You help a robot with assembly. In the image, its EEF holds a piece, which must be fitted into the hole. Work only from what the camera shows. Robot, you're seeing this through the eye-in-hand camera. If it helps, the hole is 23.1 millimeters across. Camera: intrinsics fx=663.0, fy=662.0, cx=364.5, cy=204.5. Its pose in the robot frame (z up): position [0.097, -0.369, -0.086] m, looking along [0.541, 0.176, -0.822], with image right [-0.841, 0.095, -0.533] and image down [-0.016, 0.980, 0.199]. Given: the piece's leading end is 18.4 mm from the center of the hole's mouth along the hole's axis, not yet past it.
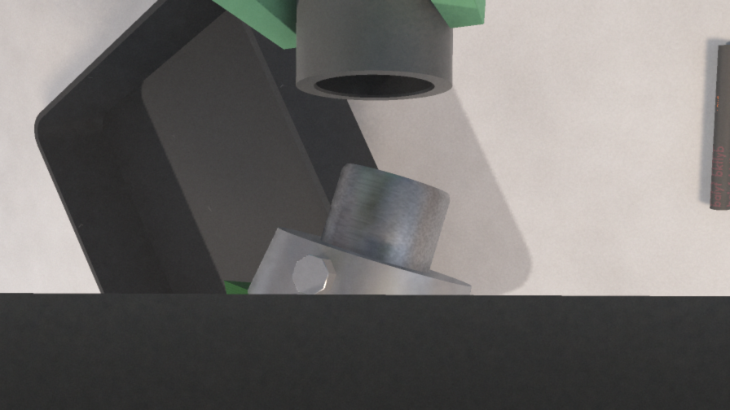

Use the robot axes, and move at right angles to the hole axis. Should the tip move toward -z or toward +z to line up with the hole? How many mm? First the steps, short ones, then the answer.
Move to the right ≈ -4.8 mm, along [-0.86, 0.09, -0.51]
Move further from the camera ≈ -0.5 mm, along [0.51, 0.19, -0.84]
z: -4.8 × -0.51 + -0.5 × -0.84 = 2.9 mm
=> +z, 2.9 mm

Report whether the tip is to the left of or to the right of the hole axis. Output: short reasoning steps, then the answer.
Tip at [397, 179], hole at [374, 87]
Gap along the axis ≈ 18.4 mm
Pushed straight in, it lands at [398, 87]
Its miss has a component of 23.9 px to the right
Scale that way ≈ 5.01 px/mm
Offset = 23.9 / 5.01 = 4.8 mm
=> Right

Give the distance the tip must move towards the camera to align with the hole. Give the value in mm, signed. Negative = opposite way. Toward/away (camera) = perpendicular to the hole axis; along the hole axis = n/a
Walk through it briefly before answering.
Tip at [397, 179], hole at [374, 87]
Gap along the axis ≈ 18.4 mm
Pushed straight in, it lands at [398, 87]
Its miss has a component of 0.5 px further from the camera
Scale that way ≈ 0.95 px/mm
Offset = 0.5 / 0.95 = 0.5 mm
=> +0.5

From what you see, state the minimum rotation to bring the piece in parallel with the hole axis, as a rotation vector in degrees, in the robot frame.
[-10, -3, 13]

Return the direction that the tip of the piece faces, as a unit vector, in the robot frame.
[-0.21, -0.91, -0.37]

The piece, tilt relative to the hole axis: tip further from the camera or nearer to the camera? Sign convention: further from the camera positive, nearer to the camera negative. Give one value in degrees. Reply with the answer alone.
+1

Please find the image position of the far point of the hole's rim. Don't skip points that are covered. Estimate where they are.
[375, 97]

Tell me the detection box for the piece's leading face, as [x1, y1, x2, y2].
[346, 163, 448, 195]

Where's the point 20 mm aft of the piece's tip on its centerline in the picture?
[368, 275]

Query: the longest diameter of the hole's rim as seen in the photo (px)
115 px

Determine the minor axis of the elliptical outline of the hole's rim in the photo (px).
22 px

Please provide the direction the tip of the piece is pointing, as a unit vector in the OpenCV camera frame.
[0.29, -0.96, 0.03]

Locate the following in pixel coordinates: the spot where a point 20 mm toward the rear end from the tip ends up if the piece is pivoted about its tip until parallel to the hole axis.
[396, 279]

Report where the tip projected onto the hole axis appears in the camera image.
[373, 179]
